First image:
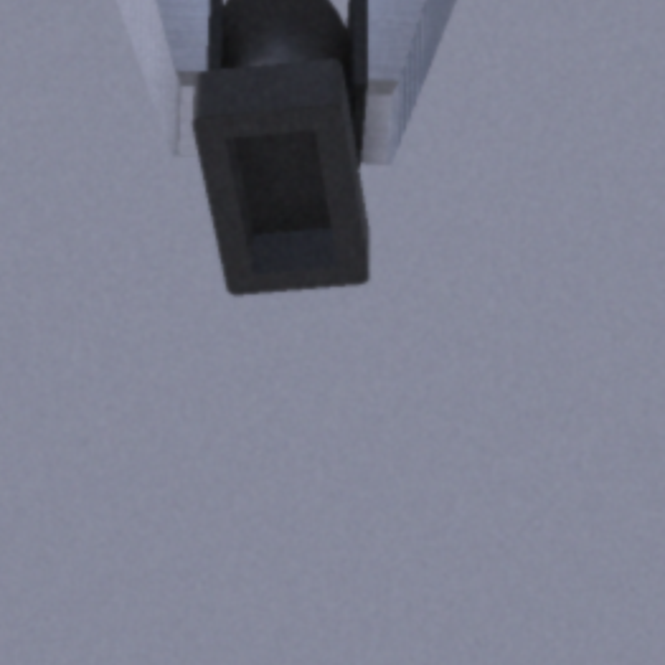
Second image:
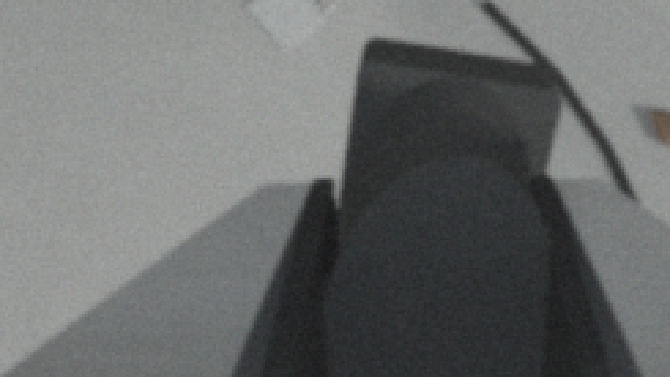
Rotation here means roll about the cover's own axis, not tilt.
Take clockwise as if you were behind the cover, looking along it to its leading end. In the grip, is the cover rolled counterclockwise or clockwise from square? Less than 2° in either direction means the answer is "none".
Clockwise
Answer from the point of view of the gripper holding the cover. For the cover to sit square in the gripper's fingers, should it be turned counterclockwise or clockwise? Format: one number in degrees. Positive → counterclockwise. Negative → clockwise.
11
